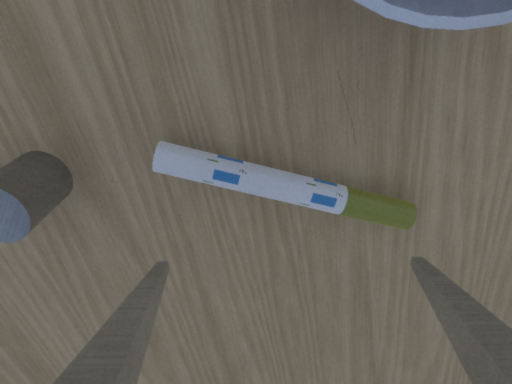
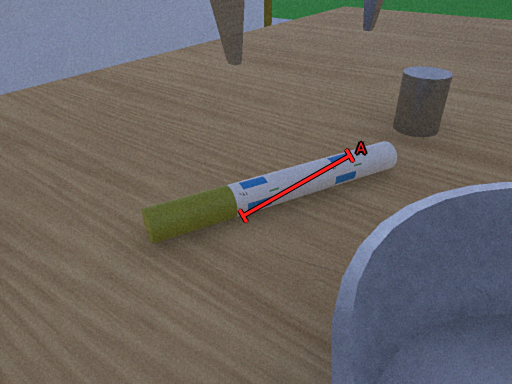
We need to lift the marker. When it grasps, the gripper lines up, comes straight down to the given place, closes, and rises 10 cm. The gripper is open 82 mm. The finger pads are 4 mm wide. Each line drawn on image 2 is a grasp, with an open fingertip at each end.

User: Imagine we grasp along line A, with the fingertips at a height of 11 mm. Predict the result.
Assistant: A finger hits the marker on the way in.
